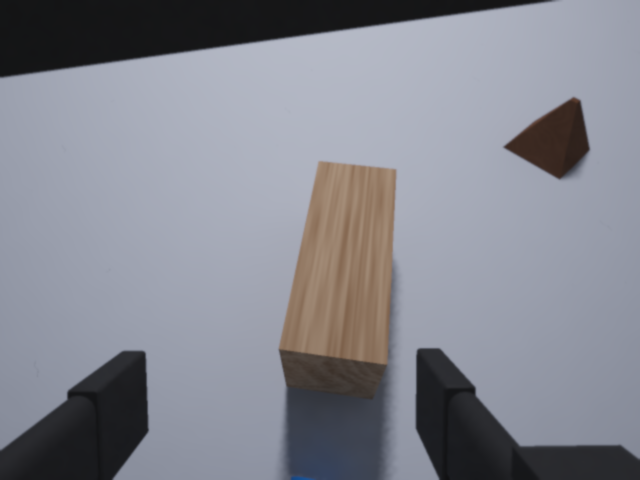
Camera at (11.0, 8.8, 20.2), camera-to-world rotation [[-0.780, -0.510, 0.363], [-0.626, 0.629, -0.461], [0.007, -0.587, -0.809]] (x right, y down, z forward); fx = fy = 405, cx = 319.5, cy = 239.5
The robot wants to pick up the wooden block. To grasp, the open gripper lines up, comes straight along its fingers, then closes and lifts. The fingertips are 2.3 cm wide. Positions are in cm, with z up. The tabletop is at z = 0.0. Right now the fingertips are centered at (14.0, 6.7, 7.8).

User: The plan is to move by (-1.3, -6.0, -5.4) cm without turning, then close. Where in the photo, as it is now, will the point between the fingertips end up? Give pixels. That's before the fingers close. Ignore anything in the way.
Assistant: (398, 338)

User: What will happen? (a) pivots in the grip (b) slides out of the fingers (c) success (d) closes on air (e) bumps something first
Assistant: e

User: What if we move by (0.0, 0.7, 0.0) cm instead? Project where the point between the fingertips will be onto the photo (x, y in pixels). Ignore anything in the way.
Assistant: (265, 410)

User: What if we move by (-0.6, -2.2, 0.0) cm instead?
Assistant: (341, 348)

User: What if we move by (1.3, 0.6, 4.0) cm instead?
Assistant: (206, 323)

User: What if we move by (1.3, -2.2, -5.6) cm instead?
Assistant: (301, 368)

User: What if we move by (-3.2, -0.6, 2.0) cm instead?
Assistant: (392, 433)

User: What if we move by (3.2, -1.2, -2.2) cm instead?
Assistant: (244, 329)
